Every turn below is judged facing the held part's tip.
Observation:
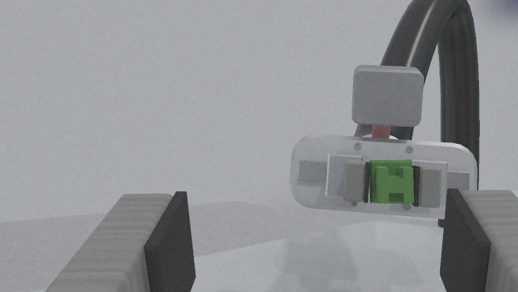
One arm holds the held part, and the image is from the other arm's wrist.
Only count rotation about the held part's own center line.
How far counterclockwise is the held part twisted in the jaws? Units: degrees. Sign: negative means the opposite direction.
4
